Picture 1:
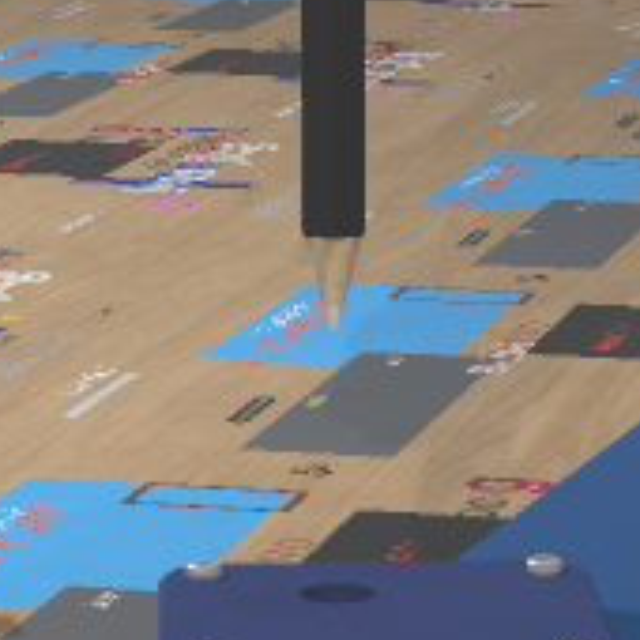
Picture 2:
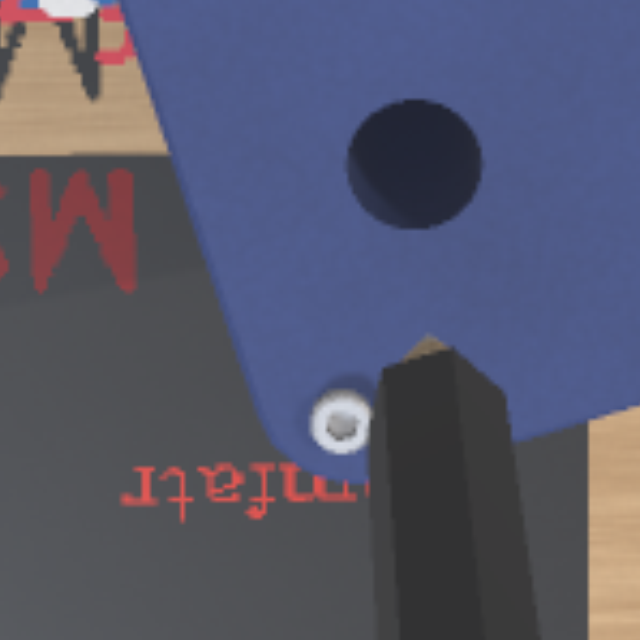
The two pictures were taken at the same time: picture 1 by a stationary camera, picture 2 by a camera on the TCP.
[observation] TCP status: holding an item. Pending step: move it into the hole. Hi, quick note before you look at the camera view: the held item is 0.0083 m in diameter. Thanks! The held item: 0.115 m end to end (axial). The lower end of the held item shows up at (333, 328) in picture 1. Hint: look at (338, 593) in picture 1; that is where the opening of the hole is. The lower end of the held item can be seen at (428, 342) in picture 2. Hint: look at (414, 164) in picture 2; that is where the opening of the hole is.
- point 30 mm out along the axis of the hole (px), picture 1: (337, 345)
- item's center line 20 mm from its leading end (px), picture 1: (333, 158)
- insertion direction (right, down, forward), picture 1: [0.00, 0.97, 0.24]
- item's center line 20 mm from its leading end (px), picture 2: (441, 473)
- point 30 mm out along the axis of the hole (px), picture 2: (428, 323)
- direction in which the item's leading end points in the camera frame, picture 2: [-0.01, -0.24, 0.97]
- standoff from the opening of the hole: 32.0 mm
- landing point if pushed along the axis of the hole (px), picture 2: (414, 170)
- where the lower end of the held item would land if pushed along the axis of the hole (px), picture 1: (334, 593)

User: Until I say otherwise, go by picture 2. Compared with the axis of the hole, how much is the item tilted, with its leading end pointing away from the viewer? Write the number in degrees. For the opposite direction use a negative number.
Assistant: 0.0

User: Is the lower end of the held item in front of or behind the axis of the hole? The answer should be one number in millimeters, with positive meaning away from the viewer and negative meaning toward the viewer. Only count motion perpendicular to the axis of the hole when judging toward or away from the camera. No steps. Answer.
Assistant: +0.4

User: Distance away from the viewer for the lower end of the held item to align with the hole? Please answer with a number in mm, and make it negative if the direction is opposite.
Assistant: -0.4
